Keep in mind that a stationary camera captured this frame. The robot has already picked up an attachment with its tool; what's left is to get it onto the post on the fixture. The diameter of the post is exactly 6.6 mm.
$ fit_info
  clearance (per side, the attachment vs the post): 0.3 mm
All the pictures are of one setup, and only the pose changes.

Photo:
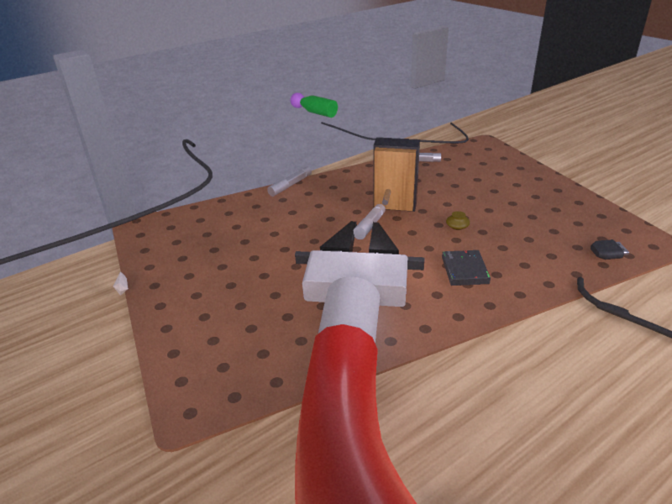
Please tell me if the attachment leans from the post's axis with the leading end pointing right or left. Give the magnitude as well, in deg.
right, 10.6°

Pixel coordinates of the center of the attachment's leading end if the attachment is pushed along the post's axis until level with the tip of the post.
(381, 202)

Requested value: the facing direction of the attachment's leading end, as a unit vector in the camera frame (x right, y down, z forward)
[0.36, -0.40, 0.84]

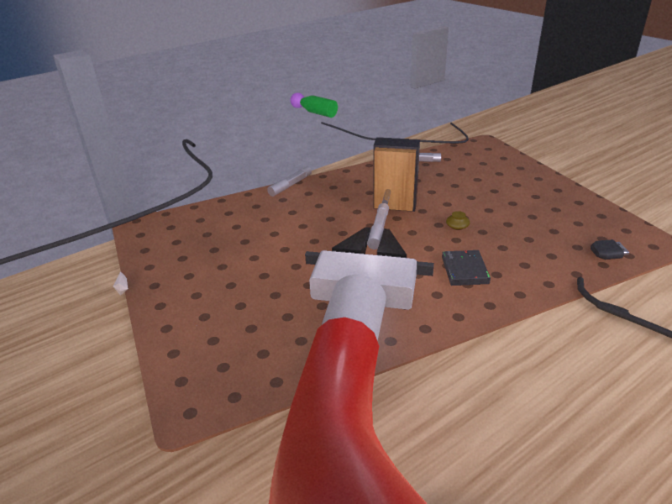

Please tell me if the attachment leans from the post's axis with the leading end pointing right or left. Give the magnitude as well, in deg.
0.0°

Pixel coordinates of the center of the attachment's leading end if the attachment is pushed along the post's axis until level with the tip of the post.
(385, 202)

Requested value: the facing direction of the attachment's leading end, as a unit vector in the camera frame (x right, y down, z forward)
[0.21, -0.57, 0.80]

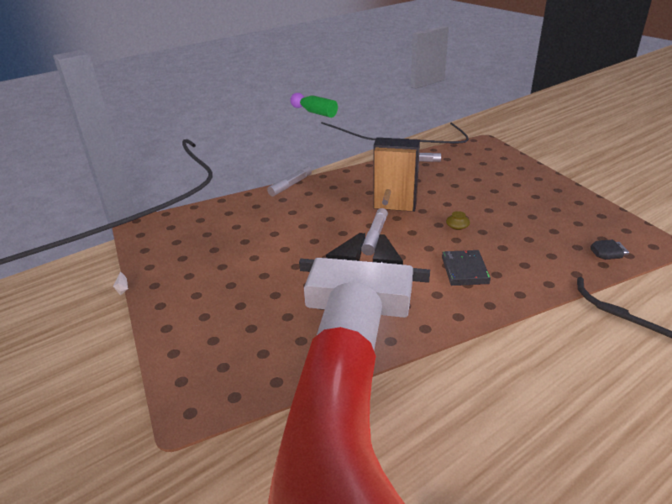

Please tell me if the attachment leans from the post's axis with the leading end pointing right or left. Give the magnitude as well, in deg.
right, 3.2°

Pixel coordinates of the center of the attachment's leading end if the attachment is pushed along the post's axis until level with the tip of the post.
(385, 202)

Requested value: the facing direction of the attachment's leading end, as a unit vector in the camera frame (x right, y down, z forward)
[0.26, -0.56, 0.78]

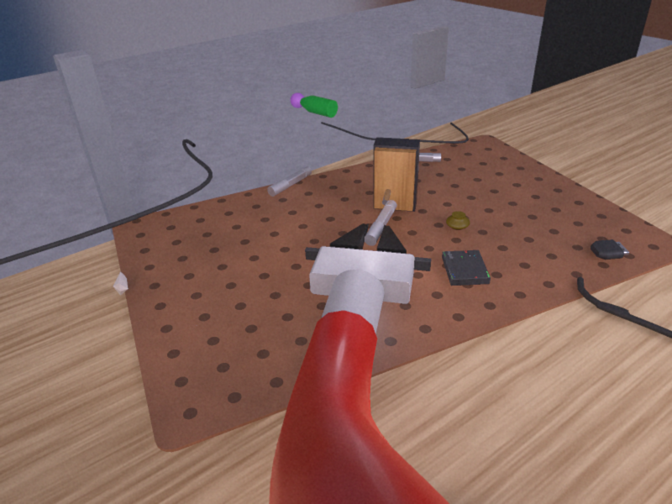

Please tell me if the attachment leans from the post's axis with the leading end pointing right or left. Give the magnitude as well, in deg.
right, 10.0°

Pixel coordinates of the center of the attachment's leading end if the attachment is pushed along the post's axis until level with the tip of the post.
(392, 203)

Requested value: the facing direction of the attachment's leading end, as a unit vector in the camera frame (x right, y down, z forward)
[0.38, -0.57, 0.72]

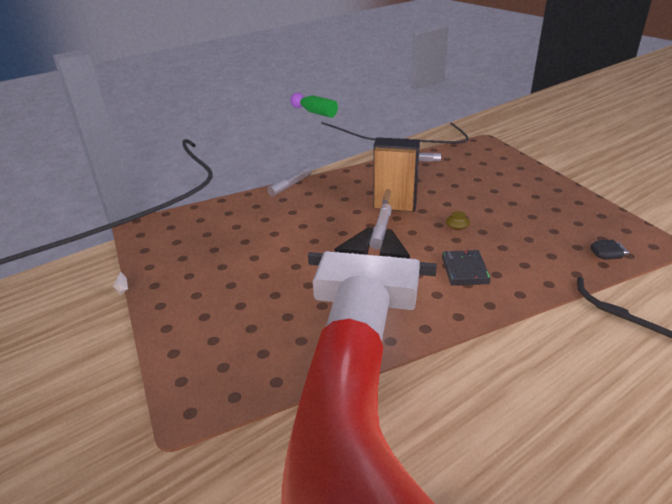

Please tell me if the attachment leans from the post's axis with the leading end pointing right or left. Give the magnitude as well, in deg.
right, 0.7°

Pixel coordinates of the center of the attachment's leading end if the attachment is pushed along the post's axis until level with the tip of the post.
(387, 203)

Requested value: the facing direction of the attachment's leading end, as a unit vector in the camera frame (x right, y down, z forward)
[0.22, -0.56, 0.80]

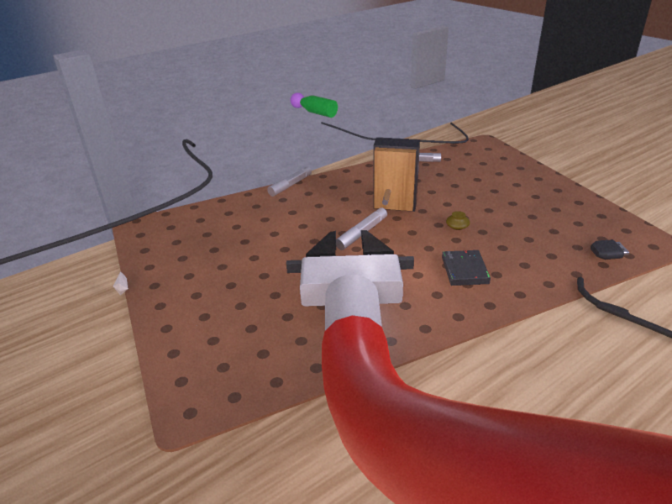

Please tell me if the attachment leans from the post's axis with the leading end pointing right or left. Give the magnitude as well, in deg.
right, 28.4°

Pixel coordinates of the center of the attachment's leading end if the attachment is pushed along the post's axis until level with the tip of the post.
(385, 205)

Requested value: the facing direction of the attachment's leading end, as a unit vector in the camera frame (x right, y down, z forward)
[0.67, -0.50, 0.55]

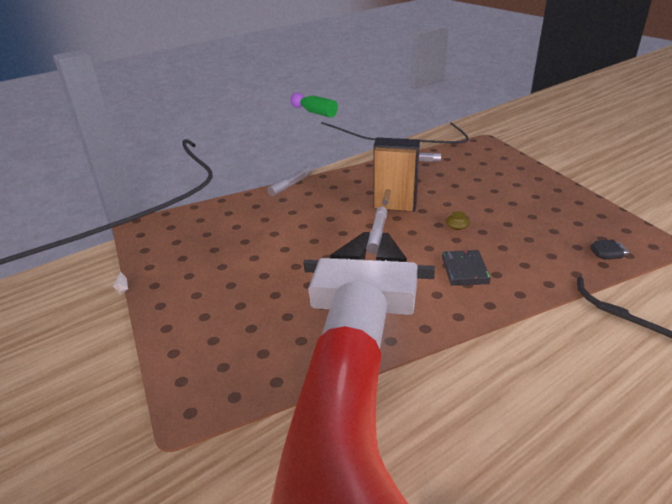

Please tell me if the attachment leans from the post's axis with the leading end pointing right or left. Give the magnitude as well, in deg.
left, 1.1°

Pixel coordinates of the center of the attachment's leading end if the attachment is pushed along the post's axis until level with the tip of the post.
(384, 201)

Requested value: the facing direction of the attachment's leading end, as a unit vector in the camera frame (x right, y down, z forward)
[0.19, -0.57, 0.80]

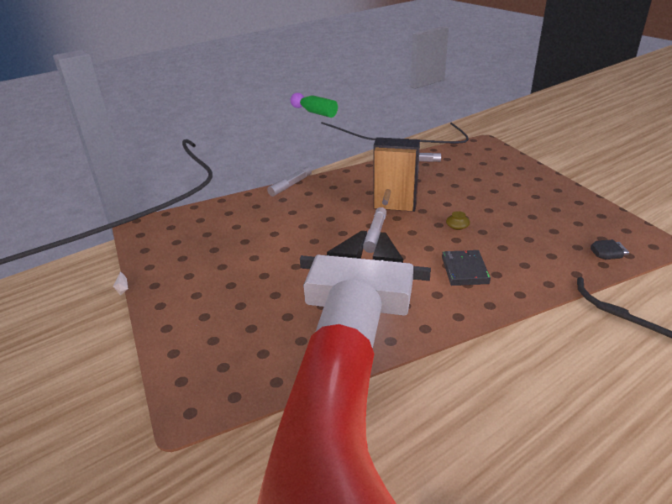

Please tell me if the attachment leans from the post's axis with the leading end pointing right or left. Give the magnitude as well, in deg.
right, 1.4°

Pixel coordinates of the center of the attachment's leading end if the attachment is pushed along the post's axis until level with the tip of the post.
(384, 201)

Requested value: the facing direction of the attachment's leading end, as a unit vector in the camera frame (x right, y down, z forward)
[0.22, -0.54, 0.81]
